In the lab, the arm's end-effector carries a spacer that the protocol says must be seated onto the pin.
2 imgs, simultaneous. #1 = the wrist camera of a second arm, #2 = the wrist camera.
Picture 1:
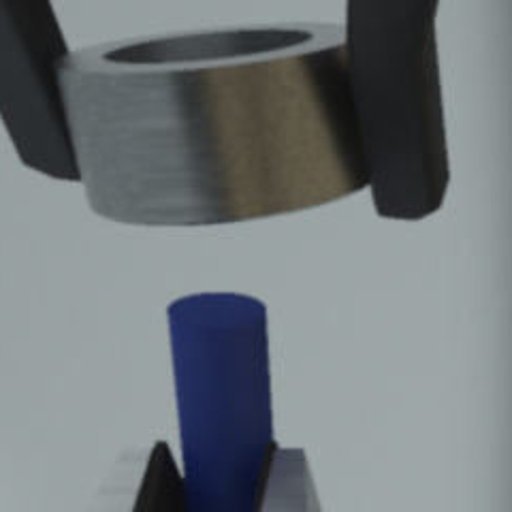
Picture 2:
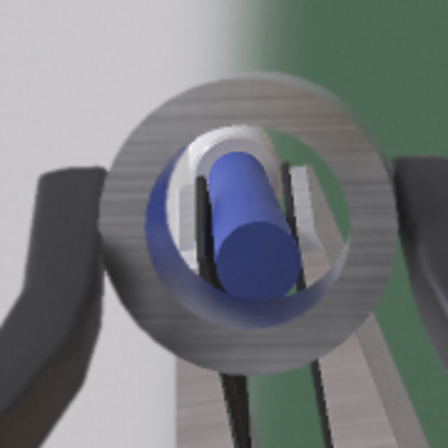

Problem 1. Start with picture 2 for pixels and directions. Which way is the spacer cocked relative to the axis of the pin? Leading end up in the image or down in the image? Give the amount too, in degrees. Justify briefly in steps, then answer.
Leading end at [259, 207]
10 mm back along its center line: [249, 224]
If it were straight, that would be at [265, 225]
The difference has a component of 1.0 px up in the image
At about 11.33 px/mm, that's 1.0 / 11.33 = 0.1 mm
Its back end leans asin(0.1 / 10) = 1° that way, so its leading end points down in the image
Answer: 1° down

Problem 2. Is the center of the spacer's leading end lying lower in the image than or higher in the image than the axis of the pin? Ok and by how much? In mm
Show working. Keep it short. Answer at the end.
Leading end at [259, 207], pin at [258, 263]
Gap along the axis ≈ 8.9 mm
Pushed straight on, it lands at [255, 193]
Its miss has a component of 70.1 px up in the image
Scale that way ≈ 9.74 px/mm
Offset = 70.1 / 9.74 = 7.2 mm
Answer: 7.2 mm higher

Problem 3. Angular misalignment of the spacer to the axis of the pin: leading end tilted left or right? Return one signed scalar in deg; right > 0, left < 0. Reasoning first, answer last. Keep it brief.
Leading end at [259, 207]
10 mm back along its center line: [249, 224]
If it were straight, that would be at [265, 225]
The difference has a component of 16.2 px left
At about 11.44 px/mm, that's 16.2 / 11.44 = 1.4 mm
Its back end leans asin(1.4 / 10) = 8° that way, so its leading end points right
Answer: 8
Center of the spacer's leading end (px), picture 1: [237, 187]
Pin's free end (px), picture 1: [217, 309]
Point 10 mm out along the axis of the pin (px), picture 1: [208, 197]
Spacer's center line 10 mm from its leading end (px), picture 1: [214, 69]
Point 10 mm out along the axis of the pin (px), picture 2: [264, 284]
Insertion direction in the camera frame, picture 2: [-0.08, -0.08, 0.99]
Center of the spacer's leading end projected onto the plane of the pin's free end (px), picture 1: [243, 282]

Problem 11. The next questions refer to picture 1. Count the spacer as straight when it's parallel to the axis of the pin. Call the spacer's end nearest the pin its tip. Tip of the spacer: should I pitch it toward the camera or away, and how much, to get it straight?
Away, 4°

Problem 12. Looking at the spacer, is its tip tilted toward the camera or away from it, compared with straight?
toward
